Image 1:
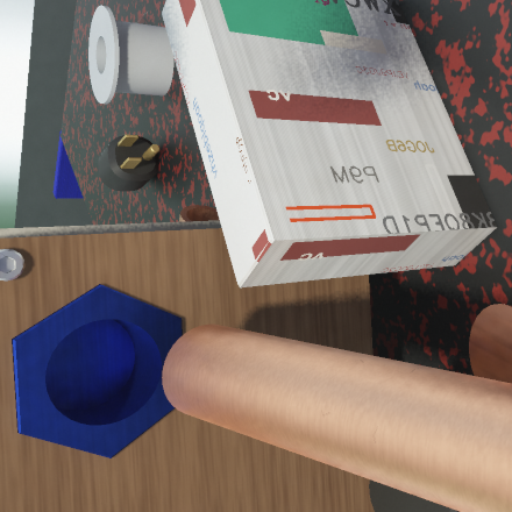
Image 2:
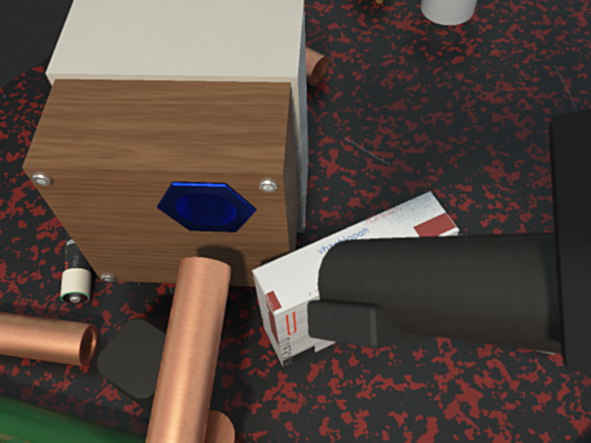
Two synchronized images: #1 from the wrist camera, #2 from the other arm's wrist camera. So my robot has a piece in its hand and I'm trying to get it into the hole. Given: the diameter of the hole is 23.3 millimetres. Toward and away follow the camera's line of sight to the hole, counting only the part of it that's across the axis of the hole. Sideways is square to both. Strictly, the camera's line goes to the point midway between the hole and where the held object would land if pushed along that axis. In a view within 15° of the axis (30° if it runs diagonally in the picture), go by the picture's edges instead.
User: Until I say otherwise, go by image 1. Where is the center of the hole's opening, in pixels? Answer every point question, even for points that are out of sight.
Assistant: [106, 371]
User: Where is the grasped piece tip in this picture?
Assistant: [206, 369]
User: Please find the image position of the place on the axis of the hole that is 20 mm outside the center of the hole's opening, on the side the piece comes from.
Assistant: [133, 384]
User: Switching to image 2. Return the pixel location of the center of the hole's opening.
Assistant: [206, 210]
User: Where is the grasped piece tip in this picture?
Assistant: [206, 265]
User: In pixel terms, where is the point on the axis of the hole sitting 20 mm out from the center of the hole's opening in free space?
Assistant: [198, 256]
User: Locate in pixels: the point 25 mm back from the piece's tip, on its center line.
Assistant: [194, 328]
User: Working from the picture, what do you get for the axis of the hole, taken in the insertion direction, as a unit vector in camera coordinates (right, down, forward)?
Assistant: [0.07, -0.85, 0.53]
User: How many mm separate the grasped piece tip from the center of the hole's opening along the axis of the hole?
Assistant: 15.6 mm
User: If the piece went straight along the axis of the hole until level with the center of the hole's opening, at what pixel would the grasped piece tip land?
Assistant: [211, 231]
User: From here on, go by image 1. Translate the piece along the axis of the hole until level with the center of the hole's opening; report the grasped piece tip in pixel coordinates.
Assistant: [181, 361]
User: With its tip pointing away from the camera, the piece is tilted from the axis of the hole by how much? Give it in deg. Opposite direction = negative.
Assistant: -10.3
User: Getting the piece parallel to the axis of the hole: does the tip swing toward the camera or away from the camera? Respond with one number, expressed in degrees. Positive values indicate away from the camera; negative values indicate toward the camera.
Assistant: 10.3
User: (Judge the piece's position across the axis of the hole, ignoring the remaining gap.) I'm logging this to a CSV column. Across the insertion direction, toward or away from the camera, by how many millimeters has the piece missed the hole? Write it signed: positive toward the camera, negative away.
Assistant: -14.1
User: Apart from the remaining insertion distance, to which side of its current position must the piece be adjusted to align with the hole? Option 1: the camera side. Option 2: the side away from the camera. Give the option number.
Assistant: 1
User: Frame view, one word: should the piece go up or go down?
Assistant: down
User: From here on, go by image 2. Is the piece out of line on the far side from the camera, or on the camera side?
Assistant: On the far side from the camera, 15.8 mm.
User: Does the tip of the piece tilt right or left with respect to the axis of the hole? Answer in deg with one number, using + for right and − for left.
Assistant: 1.1
